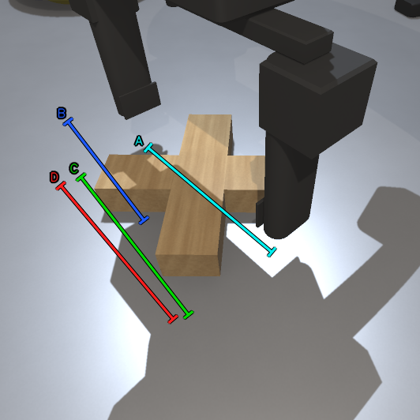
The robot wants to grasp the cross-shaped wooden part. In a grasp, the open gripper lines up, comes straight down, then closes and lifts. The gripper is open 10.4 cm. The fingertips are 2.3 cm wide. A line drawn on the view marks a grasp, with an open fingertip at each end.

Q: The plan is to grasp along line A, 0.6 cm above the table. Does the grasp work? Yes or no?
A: Yes
